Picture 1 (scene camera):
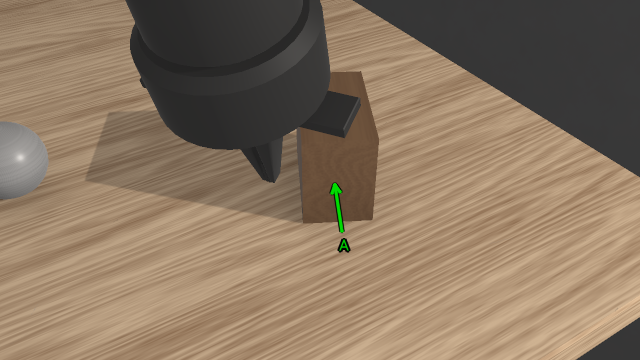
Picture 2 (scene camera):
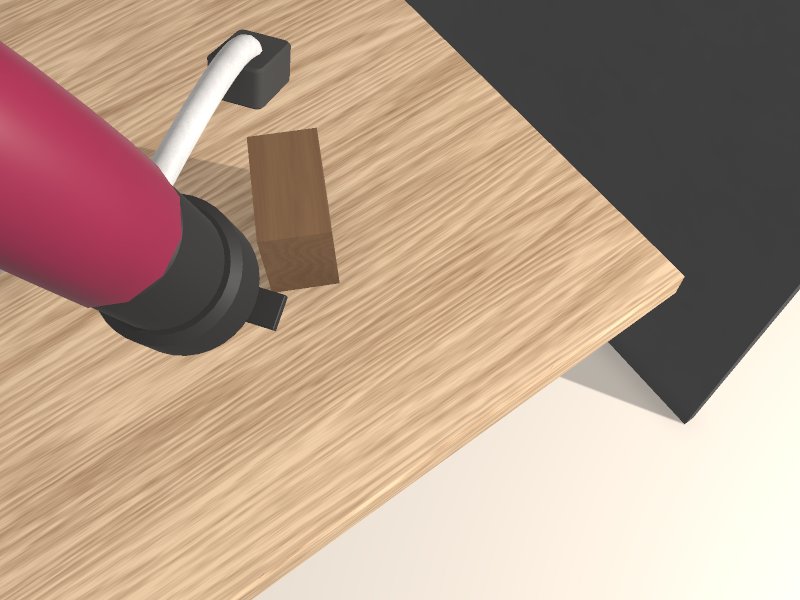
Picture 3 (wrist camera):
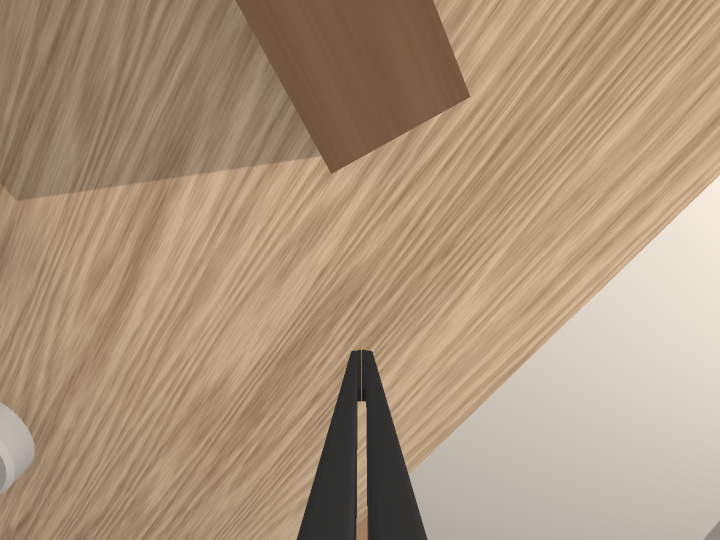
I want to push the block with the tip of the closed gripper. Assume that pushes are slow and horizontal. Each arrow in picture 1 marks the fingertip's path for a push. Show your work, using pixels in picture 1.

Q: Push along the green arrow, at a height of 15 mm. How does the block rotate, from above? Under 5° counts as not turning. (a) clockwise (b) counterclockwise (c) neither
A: Center of mass: [332, 145]
Path: [341, 231] to [334, 184]
The line of the push goes through the center of mass.
That leaves almost no lever to turn it.
Answer: c
